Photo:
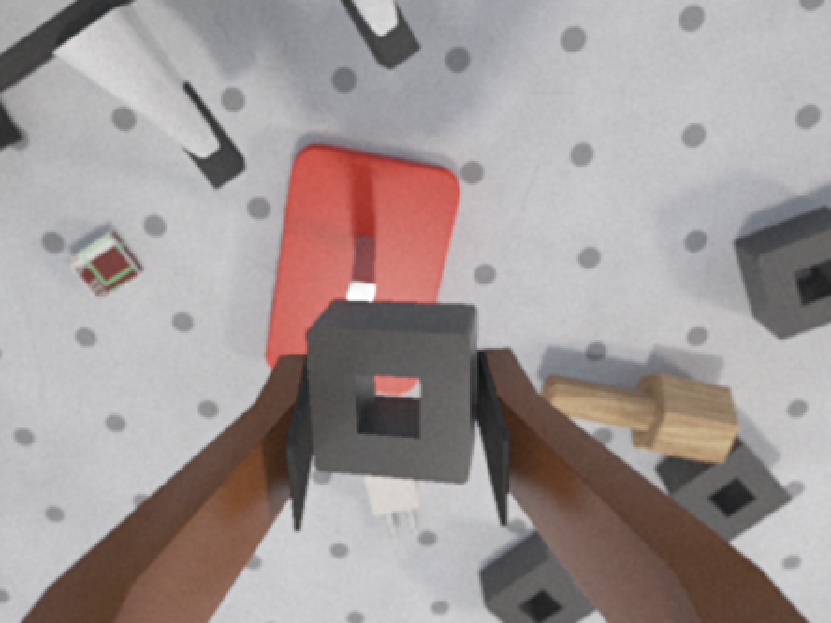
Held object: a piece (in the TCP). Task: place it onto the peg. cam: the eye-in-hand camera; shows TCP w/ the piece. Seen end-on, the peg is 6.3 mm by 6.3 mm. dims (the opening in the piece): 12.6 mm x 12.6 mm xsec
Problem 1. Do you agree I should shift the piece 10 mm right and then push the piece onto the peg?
No. That move goes the wrong way. Tilt the piece's tail end 12 deg right and 3 deg farther from the camera, pivoting on its leading end. Twist it 13 deg clockwise, as seen from its tail end. Shift the piece 10 mm left. Then guide it straight on.

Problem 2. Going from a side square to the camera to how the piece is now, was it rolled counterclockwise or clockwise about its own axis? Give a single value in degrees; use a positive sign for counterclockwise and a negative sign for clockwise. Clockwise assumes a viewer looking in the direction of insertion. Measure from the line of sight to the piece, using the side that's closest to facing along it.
23
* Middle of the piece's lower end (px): (403, 369)
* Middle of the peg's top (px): (361, 294)
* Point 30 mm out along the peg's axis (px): (357, 341)
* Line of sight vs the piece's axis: 26 deg
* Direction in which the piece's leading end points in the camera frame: [0.21, -0.31, 0.93]
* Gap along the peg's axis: 41 mm
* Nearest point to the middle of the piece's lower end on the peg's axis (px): (355, 364)
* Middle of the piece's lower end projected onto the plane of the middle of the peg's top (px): (400, 299)
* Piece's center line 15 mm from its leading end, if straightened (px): (405, 404)
